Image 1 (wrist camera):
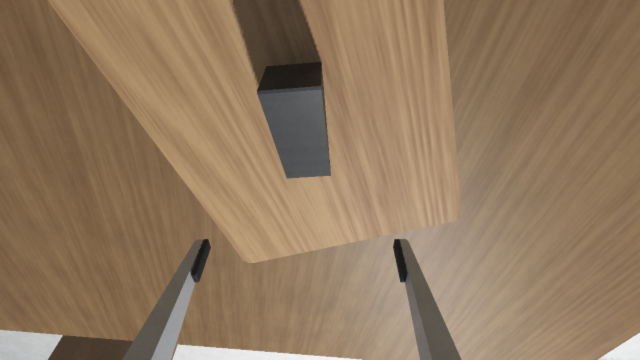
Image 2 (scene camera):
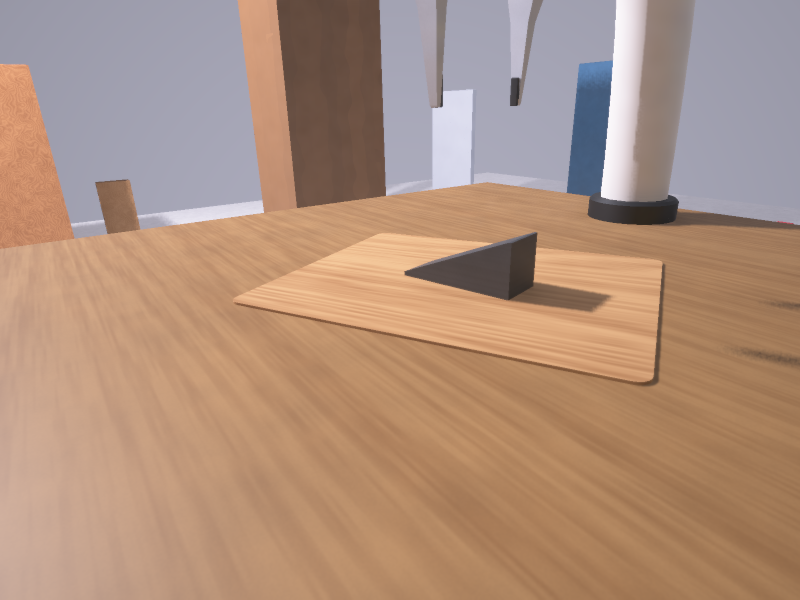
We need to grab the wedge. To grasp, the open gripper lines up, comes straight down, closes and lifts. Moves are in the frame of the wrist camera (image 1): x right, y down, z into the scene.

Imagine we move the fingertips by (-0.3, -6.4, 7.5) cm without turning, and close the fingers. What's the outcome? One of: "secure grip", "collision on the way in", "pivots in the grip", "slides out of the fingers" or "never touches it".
secure grip

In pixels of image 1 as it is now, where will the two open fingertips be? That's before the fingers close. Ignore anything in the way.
(245, 119) and (362, 118)

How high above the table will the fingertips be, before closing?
1.7 cm

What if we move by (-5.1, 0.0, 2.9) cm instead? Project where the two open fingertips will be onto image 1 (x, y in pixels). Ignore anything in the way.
(127, 231) and (276, 231)

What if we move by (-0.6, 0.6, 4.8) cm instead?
(228, 237) and (362, 237)

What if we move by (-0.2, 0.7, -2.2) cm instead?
(181, 275) and (401, 275)

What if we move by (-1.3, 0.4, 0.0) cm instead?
(176, 252) and (359, 252)

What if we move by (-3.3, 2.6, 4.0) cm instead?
(172, 277) and (313, 277)

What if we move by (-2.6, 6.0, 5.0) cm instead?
(193, 332) and (325, 332)

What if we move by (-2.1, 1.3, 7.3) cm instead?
(215, 241) and (333, 240)

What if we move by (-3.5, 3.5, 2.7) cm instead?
(157, 303) and (309, 303)
